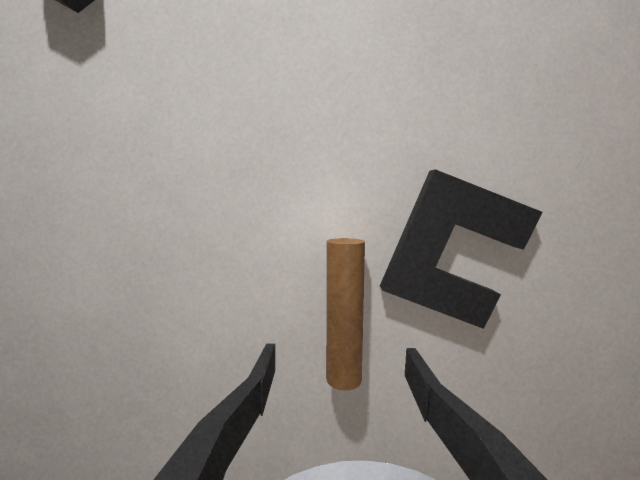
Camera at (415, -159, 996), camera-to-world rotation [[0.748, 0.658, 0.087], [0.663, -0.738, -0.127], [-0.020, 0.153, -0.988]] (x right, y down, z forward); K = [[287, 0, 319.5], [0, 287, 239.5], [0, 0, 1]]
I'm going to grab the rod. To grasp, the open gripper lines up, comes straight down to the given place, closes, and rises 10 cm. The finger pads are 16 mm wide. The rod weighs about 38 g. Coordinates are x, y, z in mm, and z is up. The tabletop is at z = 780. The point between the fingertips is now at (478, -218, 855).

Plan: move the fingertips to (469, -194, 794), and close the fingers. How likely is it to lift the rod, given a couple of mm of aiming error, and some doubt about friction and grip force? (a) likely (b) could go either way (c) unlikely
a

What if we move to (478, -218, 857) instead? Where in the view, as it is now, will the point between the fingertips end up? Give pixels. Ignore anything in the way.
(340, 361)

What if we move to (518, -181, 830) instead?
(426, 335)

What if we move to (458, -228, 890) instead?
(291, 394)

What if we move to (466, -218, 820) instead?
(323, 317)

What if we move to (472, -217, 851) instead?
(332, 345)

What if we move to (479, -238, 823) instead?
(317, 353)

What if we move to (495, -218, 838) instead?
(359, 360)

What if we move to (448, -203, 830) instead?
(316, 287)
